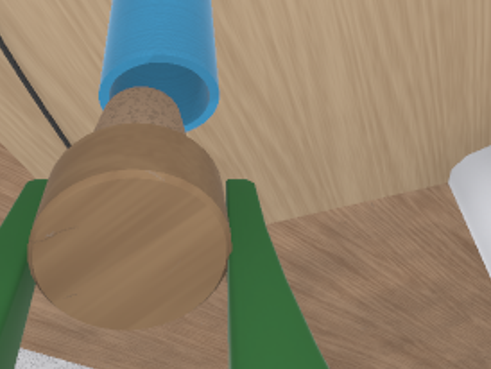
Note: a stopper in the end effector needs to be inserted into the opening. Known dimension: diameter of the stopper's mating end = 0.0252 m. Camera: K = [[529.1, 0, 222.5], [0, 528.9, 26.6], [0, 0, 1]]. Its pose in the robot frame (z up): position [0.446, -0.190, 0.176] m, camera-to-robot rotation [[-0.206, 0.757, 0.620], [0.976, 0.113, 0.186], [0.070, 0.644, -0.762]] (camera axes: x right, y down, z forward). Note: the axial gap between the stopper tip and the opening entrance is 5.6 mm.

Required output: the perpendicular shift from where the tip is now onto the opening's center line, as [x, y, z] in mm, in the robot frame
[-3.4, 4.1, 0.0]
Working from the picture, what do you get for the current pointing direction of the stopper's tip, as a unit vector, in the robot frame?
[0.34, 0.03, -0.94]
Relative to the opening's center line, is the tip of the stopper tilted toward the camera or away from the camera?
away
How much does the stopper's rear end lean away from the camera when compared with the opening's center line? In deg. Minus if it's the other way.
-20
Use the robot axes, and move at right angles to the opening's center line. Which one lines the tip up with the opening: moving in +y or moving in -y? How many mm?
+y, 4.1 mm
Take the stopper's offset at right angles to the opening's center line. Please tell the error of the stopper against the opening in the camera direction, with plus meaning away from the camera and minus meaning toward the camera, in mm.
+3.0 mm
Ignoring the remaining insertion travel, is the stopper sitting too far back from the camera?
Yes.
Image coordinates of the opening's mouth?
[159, 98]
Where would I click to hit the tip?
[141, 122]
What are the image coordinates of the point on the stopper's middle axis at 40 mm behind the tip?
[133, 233]
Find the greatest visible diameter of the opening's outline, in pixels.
101 px
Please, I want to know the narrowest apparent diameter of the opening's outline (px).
68 px
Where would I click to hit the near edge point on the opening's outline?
[161, 62]
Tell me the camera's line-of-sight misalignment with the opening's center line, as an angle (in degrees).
48°
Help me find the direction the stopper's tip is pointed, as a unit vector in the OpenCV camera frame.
[-0.11, -0.35, 0.93]
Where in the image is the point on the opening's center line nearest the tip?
[159, 114]
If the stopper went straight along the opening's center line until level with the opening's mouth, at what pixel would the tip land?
[142, 105]
